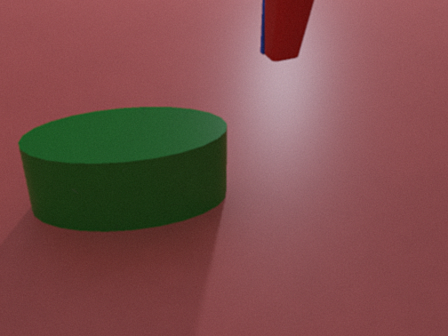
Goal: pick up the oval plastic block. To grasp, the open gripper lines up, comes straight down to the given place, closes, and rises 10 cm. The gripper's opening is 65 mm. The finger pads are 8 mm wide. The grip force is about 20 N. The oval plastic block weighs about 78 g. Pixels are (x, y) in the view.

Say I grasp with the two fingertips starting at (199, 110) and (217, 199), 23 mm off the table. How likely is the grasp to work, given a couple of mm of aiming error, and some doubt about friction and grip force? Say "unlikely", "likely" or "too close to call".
too close to call
